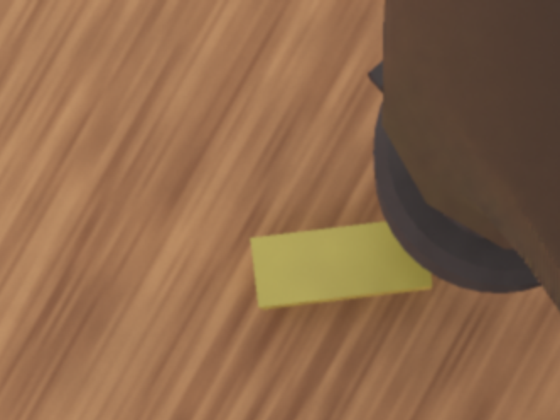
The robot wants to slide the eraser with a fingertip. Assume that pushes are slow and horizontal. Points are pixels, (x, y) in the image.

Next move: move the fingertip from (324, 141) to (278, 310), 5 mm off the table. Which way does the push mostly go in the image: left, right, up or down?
down

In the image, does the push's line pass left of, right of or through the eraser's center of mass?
Left of it

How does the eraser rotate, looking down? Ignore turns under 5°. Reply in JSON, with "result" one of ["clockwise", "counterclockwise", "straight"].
{"result": "counterclockwise"}
